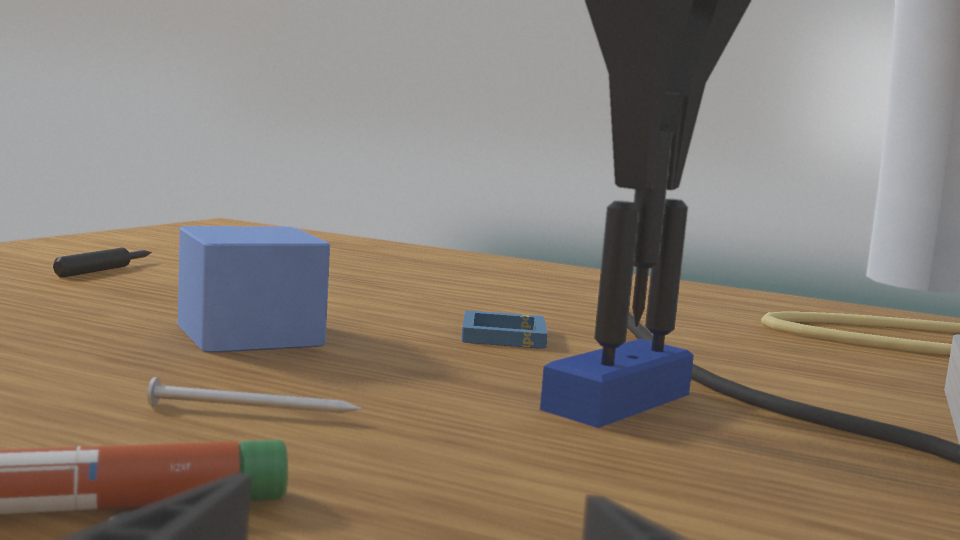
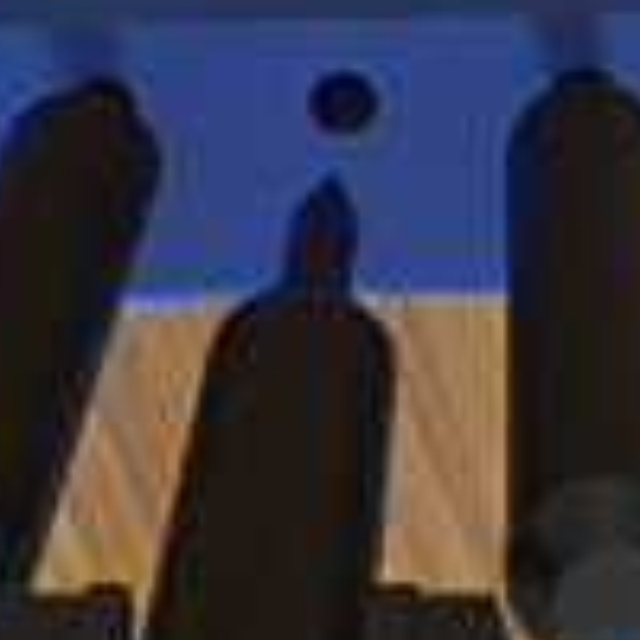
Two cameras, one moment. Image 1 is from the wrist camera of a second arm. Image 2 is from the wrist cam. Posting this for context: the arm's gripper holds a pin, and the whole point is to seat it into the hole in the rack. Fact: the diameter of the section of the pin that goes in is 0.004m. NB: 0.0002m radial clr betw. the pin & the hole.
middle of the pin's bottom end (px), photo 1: [636, 326]
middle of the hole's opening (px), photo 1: [633, 357]
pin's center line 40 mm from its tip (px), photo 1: [649, 200]
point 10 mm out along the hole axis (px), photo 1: [636, 326]
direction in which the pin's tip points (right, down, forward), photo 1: [-0.07, 0.98, 0.17]
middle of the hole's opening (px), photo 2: [342, 103]
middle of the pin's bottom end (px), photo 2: [332, 176]
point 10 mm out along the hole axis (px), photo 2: [331, 177]
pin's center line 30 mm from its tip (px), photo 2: [285, 475]
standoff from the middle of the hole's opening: 10.0 mm
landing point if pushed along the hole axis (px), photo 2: [344, 103]
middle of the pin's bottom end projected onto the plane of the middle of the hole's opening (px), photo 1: [633, 357]
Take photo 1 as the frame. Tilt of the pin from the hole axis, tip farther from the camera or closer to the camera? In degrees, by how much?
0.0°
